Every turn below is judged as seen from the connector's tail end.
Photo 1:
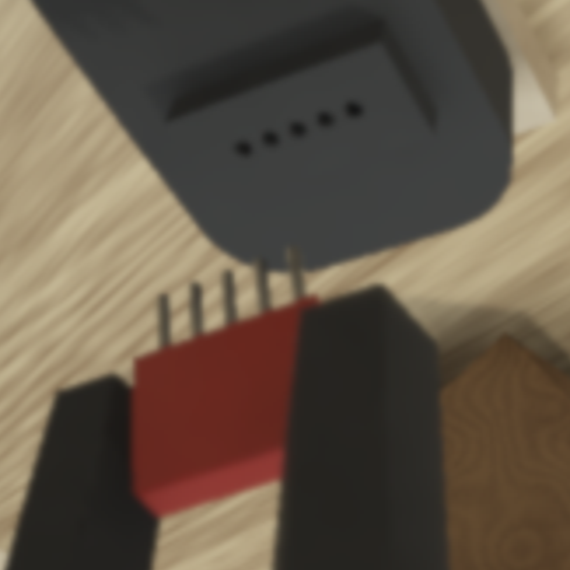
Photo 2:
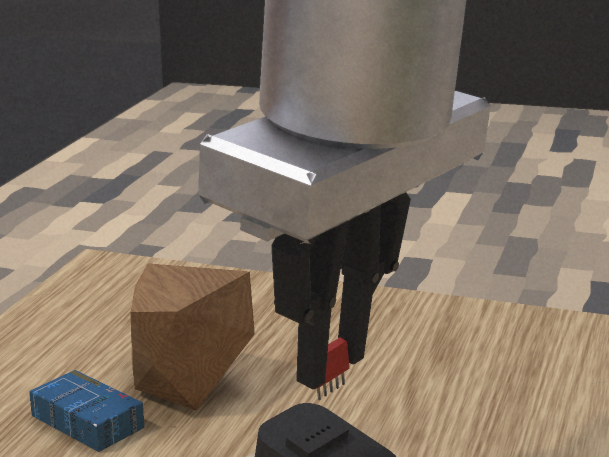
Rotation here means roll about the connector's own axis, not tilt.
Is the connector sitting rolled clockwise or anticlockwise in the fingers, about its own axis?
Clockwise
